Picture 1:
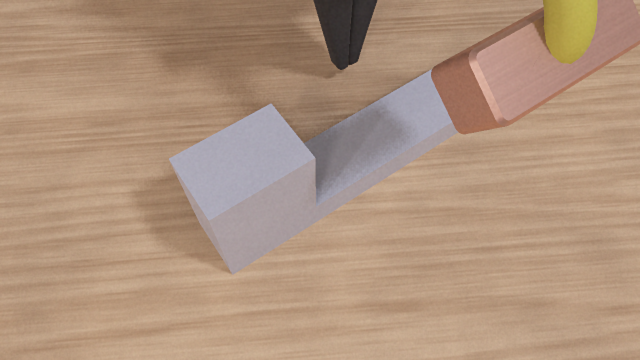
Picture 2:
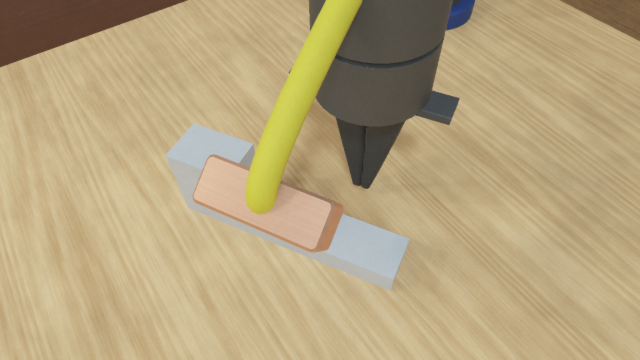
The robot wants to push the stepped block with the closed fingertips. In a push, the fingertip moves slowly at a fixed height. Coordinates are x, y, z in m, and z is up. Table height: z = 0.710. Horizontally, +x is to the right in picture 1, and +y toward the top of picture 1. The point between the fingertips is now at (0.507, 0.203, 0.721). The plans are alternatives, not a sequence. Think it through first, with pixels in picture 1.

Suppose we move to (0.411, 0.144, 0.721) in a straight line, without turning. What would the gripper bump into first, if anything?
Path of the gripper's tip: (344, 61) to (165, 145)
Height above the table: 0.011 m to 0.011 m
Nothing is in the way.
Answer: Nothing

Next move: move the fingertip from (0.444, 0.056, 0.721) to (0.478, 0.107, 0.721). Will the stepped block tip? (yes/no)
Center of mass: (311, 167)
Path: (210, 311) to (290, 209)
The push is 0.011 m up, and the edge of the base is 0.020 m past the center of mass.
Tipping takes table friction over about 1.8, and most tables have less.
Answer: no

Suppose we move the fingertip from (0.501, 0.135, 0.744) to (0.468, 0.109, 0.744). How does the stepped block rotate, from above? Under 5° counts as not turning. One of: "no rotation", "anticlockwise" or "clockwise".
Center of mass: (311, 167)
Path: (336, 135) to (265, 182)
Looking along the push, its line passes 0.002 m right of the center of mass.
That leaves almost no lever to turn it.
Answer: no rotation

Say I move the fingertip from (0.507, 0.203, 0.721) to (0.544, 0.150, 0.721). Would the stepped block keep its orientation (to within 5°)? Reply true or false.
Center of mass: (311, 167)
Path: (344, 61) to (414, 135)
Looking along the push, its line passes 0.060 m left of the center of mass.
Pushing on the left turns it clockwise.
Answer: false
